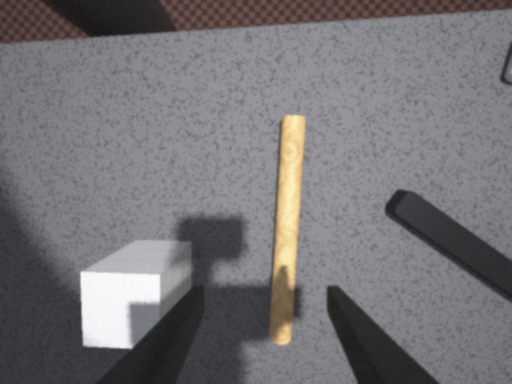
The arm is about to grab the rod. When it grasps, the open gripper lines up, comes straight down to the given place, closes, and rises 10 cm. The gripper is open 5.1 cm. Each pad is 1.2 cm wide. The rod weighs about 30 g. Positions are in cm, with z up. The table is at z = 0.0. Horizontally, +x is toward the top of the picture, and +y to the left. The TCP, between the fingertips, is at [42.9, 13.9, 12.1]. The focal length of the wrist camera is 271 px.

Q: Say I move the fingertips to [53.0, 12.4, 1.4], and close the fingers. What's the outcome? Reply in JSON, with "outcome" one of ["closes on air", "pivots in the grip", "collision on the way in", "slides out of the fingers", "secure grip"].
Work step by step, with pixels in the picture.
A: Open fingertips: [251, 106] and [317, 104]
Their height above the table: 1.4 cm
Way in: clear.
Between the pads: nothing. They close 0.2 cm to the side of it.
Answer: {"outcome": "closes on air"}
